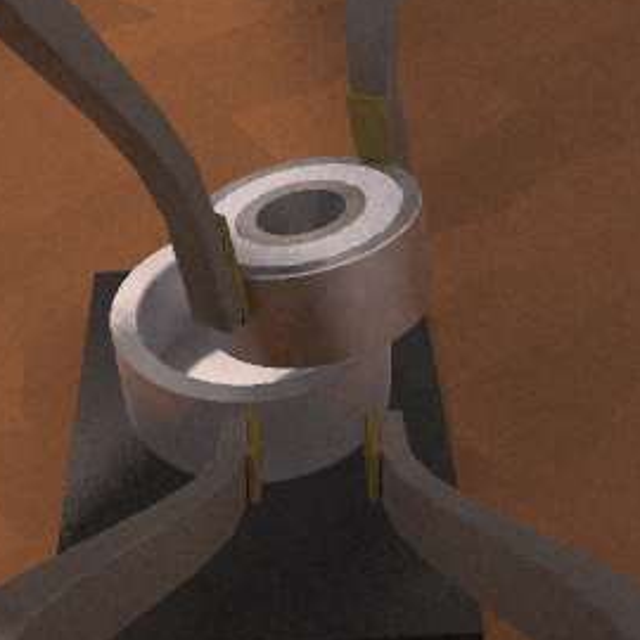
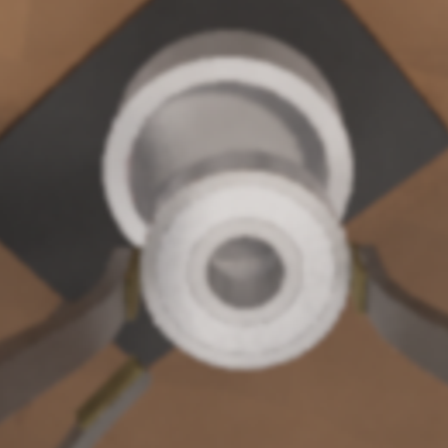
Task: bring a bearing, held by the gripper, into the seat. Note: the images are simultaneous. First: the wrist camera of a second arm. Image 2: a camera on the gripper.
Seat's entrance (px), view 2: [227, 176]
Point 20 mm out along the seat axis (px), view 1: [241, 203]
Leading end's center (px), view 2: [245, 244]

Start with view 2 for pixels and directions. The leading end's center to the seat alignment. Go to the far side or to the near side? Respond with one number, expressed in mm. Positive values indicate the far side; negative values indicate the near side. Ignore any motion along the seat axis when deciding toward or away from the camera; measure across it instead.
-12.0

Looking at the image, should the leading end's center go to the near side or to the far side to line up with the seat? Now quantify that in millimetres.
12.0 mm to the near side
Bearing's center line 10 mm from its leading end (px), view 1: [307, 245]
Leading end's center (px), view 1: [319, 300]
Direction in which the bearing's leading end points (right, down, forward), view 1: [0.19, 0.76, 0.62]
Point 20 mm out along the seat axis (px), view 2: [226, 227]
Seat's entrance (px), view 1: [251, 305]
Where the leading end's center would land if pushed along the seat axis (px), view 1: [320, 322]
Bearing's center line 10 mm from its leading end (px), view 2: [245, 261]
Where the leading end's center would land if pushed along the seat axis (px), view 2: [244, 232]

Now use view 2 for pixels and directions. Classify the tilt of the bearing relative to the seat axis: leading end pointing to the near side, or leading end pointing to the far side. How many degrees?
11.0° to the far side

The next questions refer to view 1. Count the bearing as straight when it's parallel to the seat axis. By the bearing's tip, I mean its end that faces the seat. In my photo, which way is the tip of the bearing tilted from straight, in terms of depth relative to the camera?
Toward the camera

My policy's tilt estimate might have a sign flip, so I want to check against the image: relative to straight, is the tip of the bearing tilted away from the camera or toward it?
The tip is tilted toward the camera.
